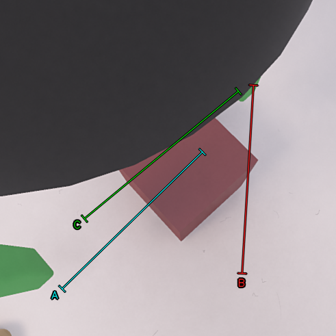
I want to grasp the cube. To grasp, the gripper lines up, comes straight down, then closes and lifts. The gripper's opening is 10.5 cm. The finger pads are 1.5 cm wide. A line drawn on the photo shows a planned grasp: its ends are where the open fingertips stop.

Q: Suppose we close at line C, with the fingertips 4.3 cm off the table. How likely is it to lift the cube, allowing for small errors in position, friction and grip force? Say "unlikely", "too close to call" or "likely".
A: likely
